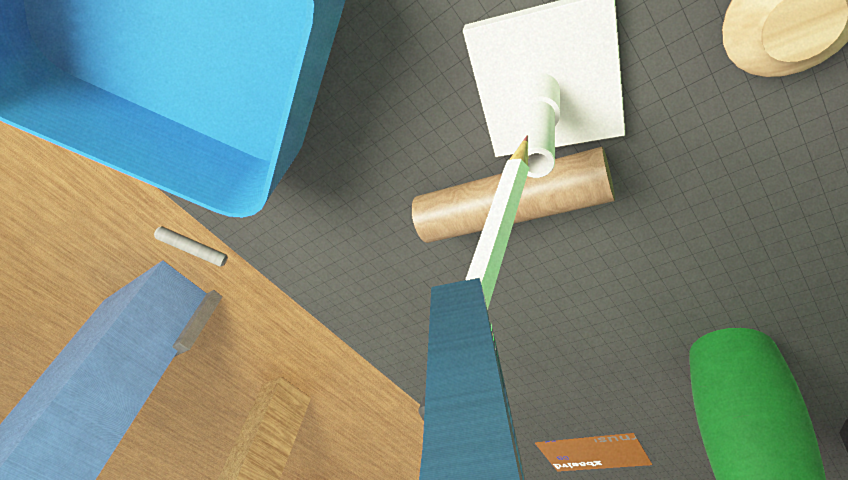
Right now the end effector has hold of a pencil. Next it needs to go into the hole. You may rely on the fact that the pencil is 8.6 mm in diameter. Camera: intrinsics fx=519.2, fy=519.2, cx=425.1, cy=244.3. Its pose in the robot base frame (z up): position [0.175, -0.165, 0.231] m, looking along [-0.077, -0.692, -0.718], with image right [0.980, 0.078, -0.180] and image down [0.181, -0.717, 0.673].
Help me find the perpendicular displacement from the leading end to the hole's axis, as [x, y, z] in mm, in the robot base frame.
[5.9, -11.9, 0.0]
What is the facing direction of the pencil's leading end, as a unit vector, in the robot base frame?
[0.13, 0.08, -0.99]
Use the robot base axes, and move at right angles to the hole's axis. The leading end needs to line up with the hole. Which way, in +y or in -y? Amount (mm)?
-y, 11.9 mm
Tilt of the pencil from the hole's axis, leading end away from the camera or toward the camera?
toward
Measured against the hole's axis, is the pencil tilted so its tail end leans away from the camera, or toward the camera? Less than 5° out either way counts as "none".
none
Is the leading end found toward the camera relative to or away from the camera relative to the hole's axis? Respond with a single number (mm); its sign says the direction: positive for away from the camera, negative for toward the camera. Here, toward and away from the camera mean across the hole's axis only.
-12.7
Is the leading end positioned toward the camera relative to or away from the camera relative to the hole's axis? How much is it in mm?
toward, 12.7 mm
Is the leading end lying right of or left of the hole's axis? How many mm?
left, 3.8 mm
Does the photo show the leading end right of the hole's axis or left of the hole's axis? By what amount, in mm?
left, 3.8 mm
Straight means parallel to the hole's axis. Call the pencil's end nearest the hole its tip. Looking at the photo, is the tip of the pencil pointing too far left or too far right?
It's pointing too far right.
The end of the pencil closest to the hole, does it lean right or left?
It leans right.
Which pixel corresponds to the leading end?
[527, 135]
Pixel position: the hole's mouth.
[536, 163]
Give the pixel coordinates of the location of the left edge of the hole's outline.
[524, 163]
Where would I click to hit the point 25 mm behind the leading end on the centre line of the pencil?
[513, 179]
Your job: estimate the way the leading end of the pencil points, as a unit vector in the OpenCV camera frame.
[0.31, -0.70, 0.64]
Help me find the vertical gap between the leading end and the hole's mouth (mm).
1.9 mm
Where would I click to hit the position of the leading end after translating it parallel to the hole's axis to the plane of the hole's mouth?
[527, 133]
